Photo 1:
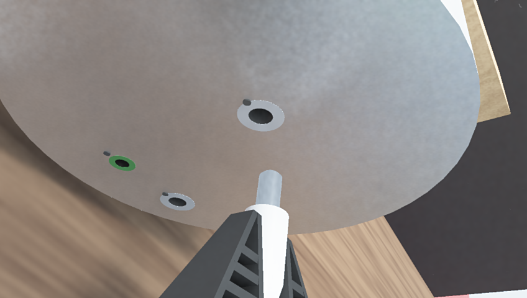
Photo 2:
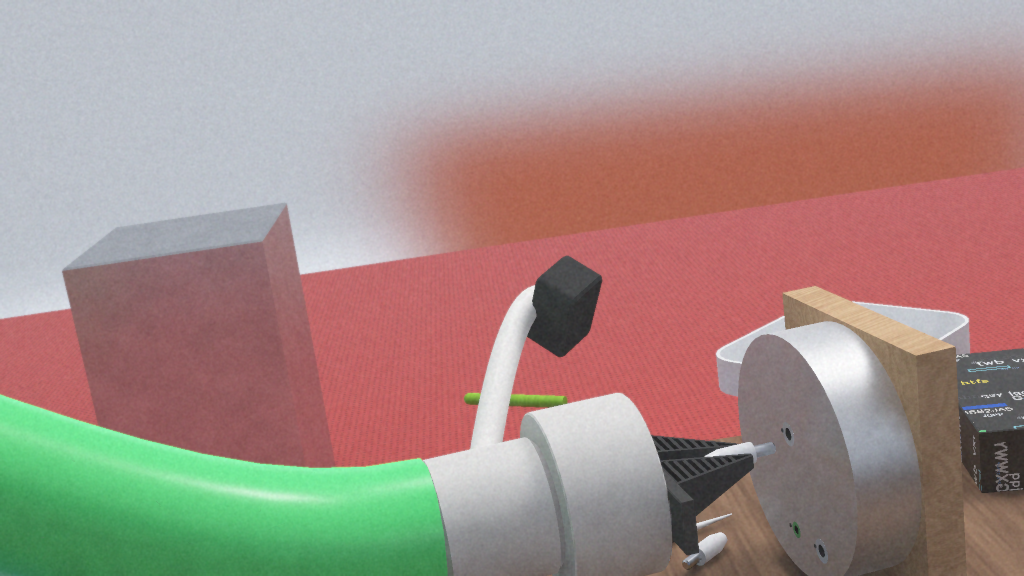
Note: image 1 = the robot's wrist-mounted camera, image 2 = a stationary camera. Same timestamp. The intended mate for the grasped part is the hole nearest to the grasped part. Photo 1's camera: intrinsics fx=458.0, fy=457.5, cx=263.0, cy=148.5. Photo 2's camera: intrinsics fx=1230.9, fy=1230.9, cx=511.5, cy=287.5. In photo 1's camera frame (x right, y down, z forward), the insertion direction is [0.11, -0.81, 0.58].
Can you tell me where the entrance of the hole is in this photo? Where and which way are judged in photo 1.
(260, 116)

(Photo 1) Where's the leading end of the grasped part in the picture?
(271, 174)

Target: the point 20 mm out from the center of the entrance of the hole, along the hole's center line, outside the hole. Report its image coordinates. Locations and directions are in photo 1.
(250, 187)

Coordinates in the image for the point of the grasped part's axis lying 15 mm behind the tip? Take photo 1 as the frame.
(264, 231)

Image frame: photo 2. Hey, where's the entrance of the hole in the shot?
(788, 434)

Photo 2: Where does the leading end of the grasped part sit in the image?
(774, 447)

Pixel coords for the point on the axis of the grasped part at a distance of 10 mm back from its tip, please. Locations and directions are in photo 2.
(753, 452)

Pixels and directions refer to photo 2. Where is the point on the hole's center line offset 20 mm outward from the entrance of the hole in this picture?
(748, 443)

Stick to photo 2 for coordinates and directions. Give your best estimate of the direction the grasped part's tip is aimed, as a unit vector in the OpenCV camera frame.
[0.96, -0.19, 0.21]

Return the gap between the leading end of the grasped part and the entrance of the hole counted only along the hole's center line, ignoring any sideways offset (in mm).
11.5 mm

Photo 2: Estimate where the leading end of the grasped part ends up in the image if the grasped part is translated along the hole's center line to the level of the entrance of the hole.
(796, 441)

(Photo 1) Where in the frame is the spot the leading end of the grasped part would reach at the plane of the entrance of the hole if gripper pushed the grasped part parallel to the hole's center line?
(275, 136)

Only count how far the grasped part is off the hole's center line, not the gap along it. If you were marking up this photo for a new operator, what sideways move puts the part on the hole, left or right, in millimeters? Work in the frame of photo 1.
Left, 4.3 mm

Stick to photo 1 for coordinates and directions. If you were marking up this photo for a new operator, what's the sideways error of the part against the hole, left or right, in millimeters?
Right, 4.3 mm

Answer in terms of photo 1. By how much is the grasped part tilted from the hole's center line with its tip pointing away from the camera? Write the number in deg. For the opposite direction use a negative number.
0

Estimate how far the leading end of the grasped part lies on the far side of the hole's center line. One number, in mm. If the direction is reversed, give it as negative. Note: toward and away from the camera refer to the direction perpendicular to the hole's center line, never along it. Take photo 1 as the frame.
7.2

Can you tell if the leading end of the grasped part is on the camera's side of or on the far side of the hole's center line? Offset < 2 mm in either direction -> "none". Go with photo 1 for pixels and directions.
Far side
